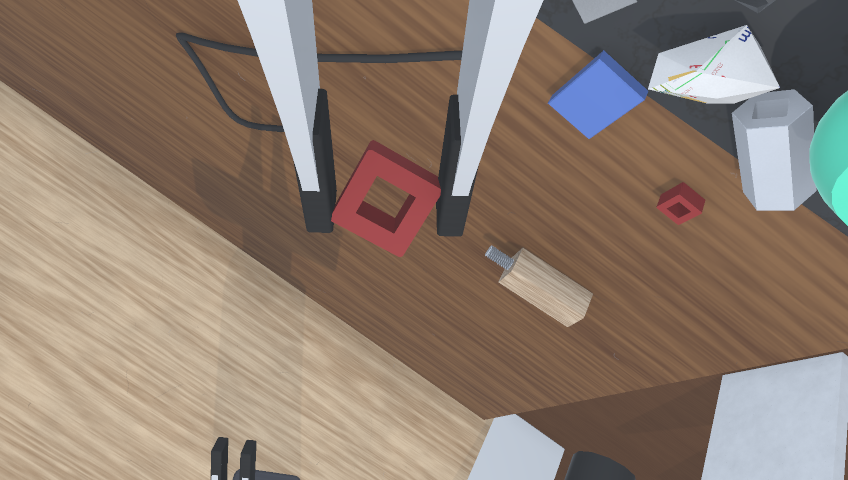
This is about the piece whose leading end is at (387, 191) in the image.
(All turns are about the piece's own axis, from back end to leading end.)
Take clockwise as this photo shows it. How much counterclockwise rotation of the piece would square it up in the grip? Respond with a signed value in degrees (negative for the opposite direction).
28
